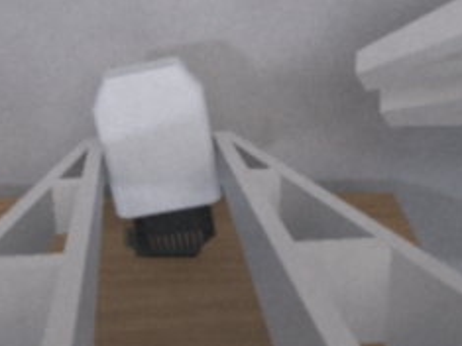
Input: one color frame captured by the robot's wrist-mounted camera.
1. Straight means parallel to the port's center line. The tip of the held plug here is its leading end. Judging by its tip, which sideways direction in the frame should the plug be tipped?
Left

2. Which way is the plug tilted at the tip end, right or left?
Right

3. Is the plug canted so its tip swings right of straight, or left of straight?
Right

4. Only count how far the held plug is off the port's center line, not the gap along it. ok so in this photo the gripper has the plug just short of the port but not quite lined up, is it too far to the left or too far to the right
too far to the right

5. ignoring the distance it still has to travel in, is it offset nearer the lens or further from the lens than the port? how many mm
nearer the lens, 2.9 mm

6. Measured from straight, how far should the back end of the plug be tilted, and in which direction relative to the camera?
14°, toward the camera

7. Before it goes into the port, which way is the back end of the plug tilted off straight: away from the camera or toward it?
The back end is tilted 14° away from the camera.

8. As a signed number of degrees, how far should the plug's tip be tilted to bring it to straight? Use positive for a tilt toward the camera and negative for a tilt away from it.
-14°
